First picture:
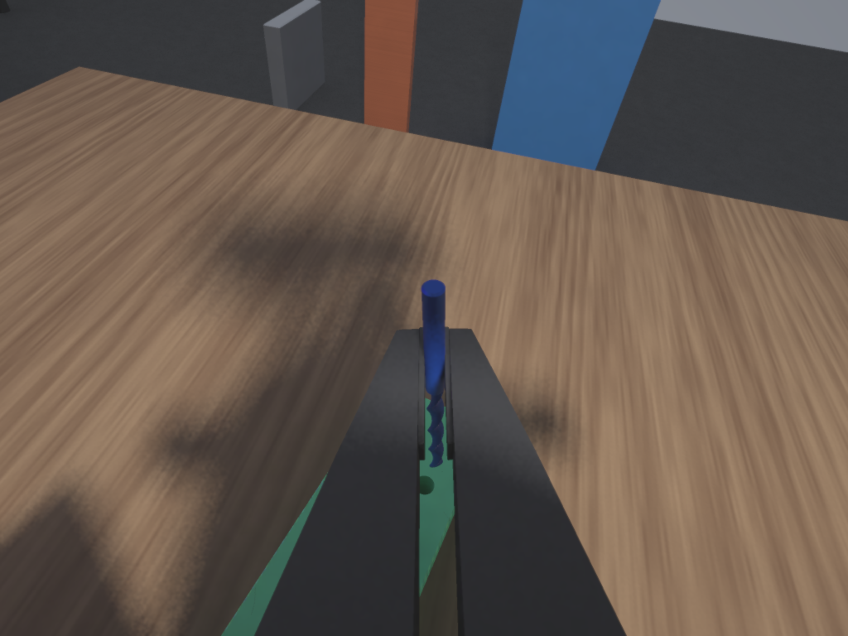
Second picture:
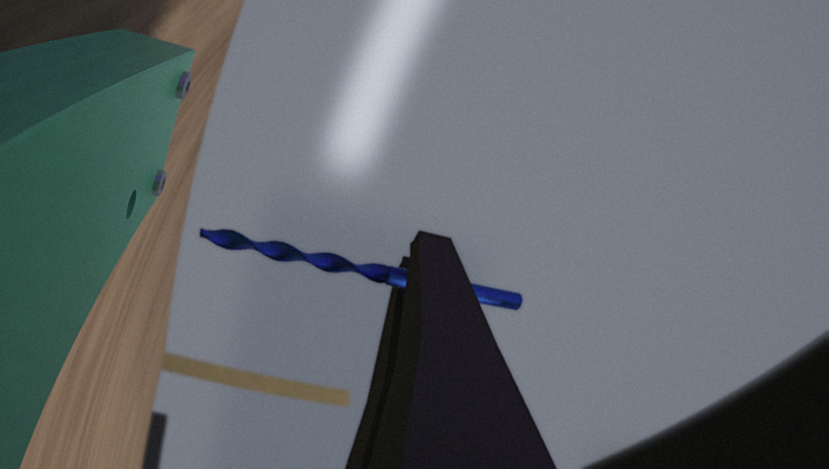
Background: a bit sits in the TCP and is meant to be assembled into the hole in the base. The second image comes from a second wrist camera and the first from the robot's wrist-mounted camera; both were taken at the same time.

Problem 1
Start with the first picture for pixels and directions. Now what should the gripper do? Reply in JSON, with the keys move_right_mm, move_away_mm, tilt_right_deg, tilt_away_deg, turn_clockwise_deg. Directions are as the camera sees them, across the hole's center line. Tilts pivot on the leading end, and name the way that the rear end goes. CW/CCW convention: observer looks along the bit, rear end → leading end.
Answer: {"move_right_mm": -1.4, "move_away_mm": 0.1, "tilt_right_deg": 6, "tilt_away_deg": 4, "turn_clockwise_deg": 0}
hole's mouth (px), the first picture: (424, 485)
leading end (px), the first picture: (436, 463)
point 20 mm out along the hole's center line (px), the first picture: (434, 440)
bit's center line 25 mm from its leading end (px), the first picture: (435, 400)
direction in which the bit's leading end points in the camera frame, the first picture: [0.02, 0.66, 0.75]
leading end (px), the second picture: (200, 232)
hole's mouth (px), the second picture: (131, 204)
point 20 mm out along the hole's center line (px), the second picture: (258, 240)
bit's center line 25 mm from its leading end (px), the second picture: (362, 269)
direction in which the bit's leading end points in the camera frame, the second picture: [-0.94, -0.22, -0.26]
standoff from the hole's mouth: 11.3 mm
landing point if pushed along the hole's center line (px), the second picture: (130, 212)
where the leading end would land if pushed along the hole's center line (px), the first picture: (430, 487)

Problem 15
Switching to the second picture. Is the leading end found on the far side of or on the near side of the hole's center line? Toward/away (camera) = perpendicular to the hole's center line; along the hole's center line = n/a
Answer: far side
